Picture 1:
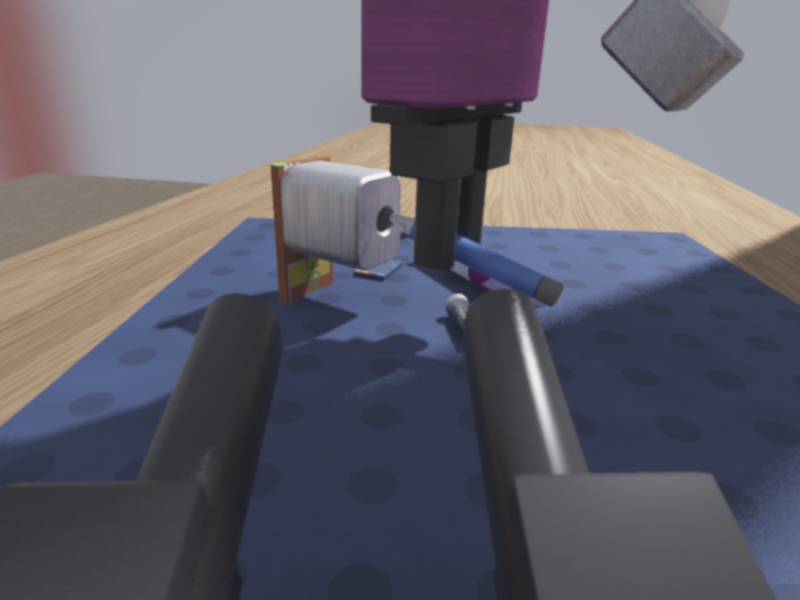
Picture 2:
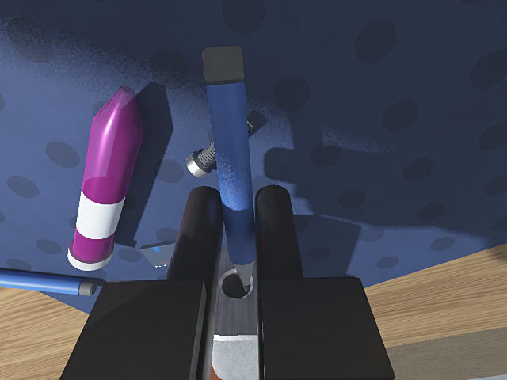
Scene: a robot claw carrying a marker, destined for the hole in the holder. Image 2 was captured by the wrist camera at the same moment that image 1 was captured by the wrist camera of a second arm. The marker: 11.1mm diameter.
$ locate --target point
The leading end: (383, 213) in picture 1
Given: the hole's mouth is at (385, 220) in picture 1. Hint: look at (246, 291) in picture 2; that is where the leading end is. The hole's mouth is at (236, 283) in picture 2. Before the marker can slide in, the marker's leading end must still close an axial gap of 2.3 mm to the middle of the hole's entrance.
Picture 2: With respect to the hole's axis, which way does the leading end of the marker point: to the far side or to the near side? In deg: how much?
Near side, 14.3°
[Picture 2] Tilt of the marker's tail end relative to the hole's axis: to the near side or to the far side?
Far side
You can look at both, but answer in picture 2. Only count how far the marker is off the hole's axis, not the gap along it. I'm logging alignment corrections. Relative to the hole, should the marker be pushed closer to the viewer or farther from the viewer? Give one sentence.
It should be pushed farther from the viewer.
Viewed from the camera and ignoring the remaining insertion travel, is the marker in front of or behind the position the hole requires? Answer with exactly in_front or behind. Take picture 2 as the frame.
in_front
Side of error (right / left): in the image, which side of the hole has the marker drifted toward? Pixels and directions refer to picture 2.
Right
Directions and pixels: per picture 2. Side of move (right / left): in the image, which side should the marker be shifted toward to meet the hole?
Left
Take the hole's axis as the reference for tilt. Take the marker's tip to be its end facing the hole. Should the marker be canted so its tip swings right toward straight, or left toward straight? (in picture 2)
Left
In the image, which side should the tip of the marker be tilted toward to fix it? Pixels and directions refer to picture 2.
Left
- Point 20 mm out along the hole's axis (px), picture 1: (419, 227)
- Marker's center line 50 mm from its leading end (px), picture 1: (474, 256)
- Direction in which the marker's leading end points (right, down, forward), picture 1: [-0.82, -0.44, 0.37]
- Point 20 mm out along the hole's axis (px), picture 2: (233, 255)
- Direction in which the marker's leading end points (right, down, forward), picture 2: [0.07, 0.90, 0.43]
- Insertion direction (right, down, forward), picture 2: [0.01, 0.77, 0.63]
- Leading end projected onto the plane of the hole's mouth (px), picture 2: (246, 294)
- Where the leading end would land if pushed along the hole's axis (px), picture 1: (379, 212)
